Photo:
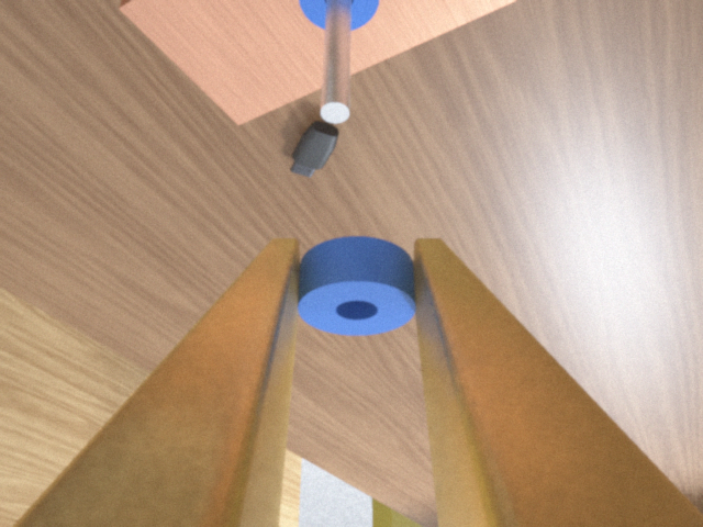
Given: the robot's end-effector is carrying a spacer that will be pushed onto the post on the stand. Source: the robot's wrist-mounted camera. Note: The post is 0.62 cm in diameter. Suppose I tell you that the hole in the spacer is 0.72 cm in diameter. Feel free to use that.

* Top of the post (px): (335, 113)
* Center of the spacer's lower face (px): (356, 266)
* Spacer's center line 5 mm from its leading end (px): (356, 291)
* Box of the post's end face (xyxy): [320, 102, 349, 123]
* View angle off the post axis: 45 deg
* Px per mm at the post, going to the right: 4.7
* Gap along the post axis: 41.2 mm
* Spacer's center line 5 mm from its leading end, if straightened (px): (356, 291)
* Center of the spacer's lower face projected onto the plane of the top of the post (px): (358, 98)
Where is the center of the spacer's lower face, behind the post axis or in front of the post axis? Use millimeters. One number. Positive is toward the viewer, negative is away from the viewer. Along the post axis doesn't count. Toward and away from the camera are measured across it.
4.2
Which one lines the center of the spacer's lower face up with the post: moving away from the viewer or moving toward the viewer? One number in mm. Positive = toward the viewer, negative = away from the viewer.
-4.2
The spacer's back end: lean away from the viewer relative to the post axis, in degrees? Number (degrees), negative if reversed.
1
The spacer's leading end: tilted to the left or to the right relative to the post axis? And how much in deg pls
1 deg left
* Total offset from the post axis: 6.4 mm
